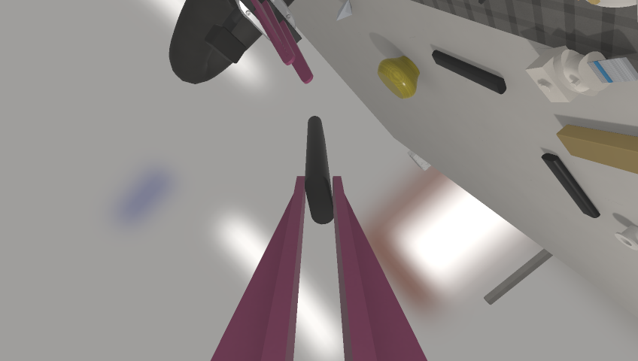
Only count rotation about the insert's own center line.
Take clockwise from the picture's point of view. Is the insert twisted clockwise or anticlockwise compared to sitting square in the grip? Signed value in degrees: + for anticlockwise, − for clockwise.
11
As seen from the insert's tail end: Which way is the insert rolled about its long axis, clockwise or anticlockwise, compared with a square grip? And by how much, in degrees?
11° anticlockwise
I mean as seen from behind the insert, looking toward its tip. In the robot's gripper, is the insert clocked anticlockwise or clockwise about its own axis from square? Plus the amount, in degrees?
11° anticlockwise
